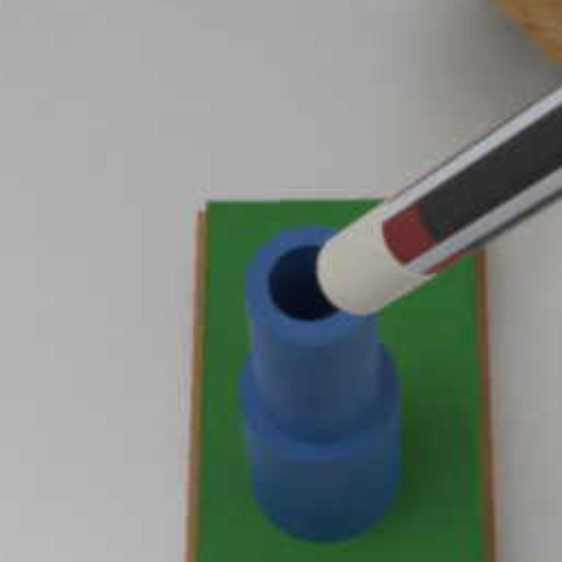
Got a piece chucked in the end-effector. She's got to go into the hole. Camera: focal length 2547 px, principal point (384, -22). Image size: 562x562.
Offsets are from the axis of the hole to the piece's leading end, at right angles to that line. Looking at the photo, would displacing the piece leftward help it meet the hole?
Yes
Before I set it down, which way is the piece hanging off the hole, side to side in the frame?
Right
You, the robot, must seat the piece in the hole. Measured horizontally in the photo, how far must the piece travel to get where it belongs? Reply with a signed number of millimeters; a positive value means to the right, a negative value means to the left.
-4.0 mm
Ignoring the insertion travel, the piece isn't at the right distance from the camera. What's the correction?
Move it farther from the camera.
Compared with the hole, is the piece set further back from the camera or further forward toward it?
Further forward
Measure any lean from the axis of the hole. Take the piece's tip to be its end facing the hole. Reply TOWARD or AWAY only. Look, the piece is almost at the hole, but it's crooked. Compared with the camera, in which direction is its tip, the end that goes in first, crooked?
AWAY
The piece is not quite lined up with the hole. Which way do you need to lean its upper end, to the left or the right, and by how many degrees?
To the left, 25°
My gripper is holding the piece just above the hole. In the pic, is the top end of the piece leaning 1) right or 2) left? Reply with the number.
1
